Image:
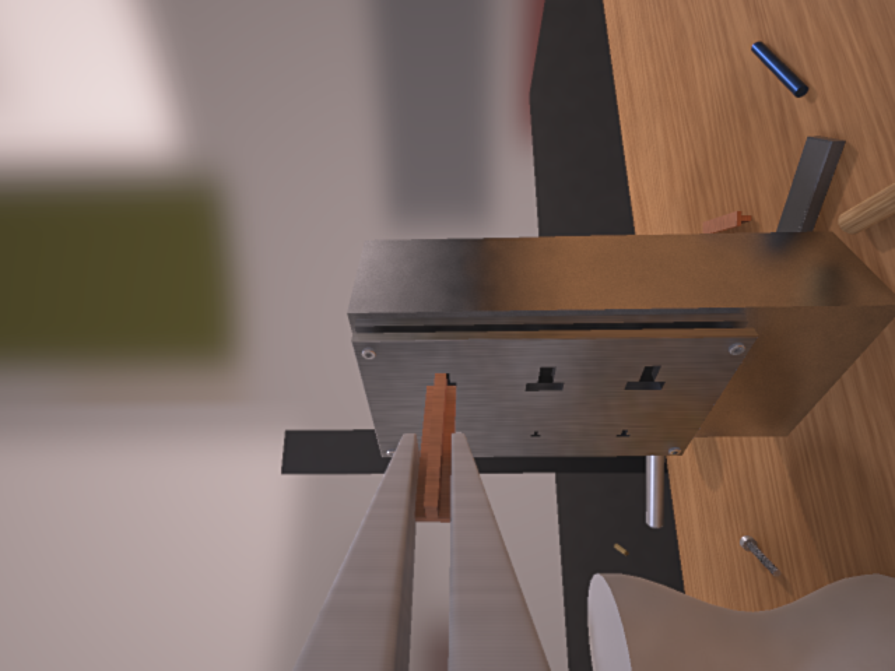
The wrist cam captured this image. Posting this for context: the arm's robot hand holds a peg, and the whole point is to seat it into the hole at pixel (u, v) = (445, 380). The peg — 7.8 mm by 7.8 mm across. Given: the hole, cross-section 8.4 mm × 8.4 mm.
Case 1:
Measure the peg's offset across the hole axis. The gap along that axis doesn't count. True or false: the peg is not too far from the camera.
True

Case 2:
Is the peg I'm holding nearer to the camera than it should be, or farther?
It's nearer than it should be.

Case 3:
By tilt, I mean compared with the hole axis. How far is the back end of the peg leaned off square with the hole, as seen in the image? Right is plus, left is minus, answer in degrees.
-2°

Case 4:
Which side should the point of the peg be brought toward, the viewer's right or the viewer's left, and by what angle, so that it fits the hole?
The viewer's left, 2°

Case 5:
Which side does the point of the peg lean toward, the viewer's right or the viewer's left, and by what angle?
The viewer's right, 2°

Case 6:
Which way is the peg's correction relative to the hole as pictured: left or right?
Right

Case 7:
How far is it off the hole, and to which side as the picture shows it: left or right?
1.2 mm to the left
